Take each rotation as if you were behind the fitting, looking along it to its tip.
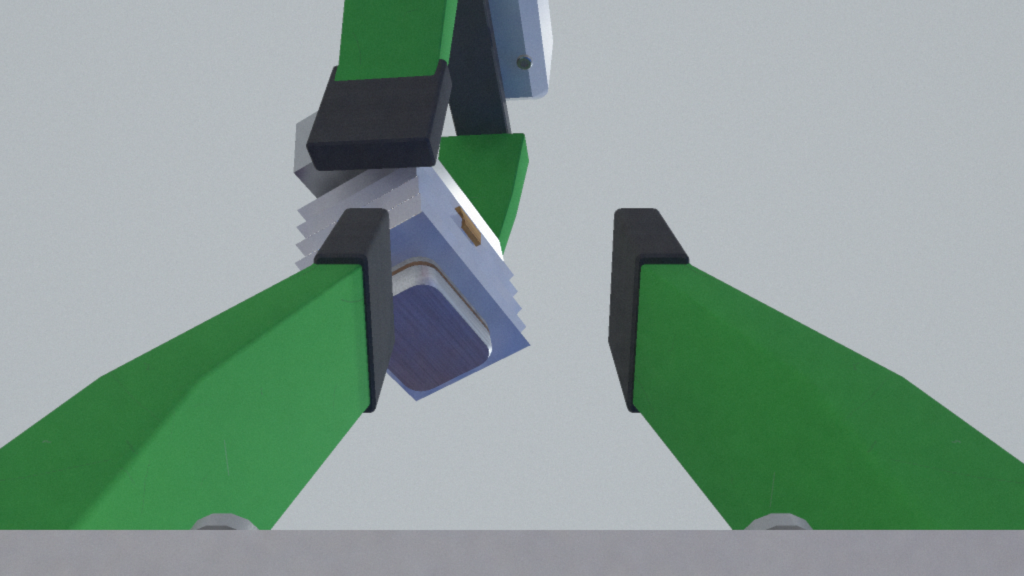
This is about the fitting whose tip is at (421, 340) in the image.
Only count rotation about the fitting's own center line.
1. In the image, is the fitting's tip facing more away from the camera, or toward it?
Toward
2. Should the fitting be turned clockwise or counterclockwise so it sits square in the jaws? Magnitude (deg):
Counterclockwise, 19°
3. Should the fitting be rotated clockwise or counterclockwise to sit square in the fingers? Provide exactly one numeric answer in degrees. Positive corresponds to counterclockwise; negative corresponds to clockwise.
+19
